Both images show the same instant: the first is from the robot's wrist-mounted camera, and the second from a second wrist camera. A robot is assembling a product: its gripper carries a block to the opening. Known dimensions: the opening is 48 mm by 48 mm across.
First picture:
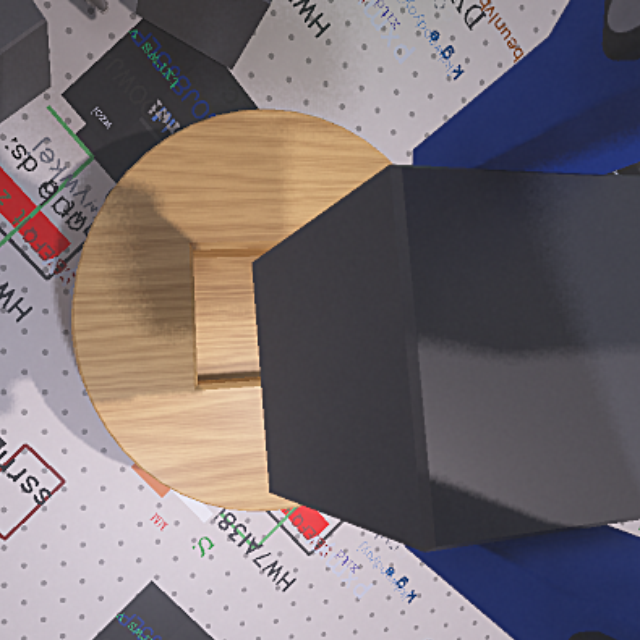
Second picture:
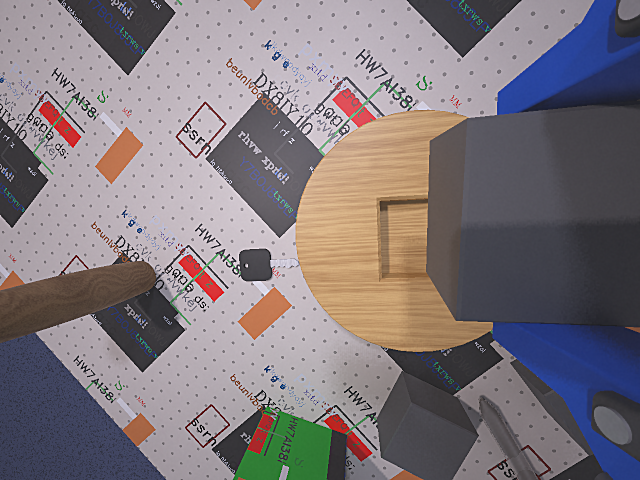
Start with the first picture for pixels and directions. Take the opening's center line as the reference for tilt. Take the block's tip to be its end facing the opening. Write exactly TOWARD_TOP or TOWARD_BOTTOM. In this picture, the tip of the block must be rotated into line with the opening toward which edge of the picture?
TOWARD_TOP
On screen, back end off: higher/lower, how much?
Higher, 8°
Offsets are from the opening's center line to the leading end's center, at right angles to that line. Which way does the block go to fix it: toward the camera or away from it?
Away from the camera, 10 mm.
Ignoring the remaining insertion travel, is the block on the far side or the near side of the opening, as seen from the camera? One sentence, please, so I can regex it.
It is on the near side.
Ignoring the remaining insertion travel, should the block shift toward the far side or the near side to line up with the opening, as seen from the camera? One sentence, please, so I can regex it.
It should shift toward the far side.
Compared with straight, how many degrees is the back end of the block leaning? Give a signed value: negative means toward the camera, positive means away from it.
+3°
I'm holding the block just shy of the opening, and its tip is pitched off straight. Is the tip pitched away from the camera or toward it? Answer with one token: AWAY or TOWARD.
TOWARD
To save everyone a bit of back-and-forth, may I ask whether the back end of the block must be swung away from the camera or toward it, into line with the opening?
Toward
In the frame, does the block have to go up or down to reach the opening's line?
It has to go up in the frame.
